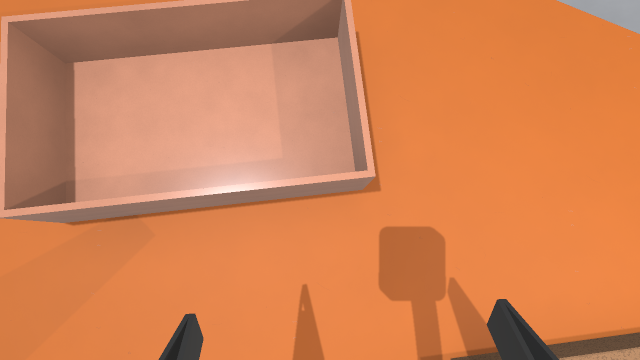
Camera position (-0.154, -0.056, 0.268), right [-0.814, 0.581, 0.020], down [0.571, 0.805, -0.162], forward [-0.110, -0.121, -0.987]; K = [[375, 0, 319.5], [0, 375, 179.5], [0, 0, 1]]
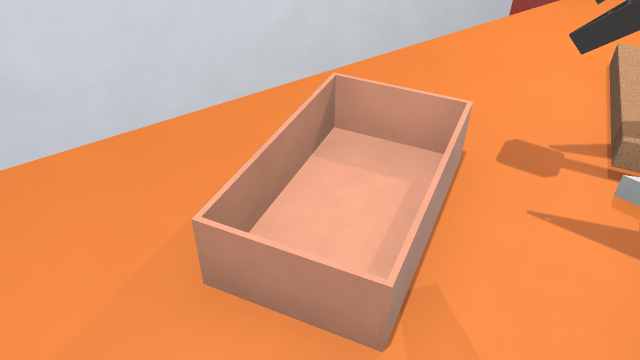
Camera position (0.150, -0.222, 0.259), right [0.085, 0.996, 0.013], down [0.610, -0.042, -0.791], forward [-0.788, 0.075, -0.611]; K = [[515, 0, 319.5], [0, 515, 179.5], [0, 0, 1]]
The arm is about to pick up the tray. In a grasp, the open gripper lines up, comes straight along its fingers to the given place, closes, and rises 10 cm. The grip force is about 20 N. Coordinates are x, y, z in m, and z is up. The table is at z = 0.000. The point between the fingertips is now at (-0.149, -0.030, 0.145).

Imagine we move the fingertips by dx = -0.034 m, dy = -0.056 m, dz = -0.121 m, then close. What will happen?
A finger hits the tray on the way in.

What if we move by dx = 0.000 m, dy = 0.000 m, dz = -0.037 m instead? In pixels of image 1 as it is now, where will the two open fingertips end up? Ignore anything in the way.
(226, 306) and (450, 296)
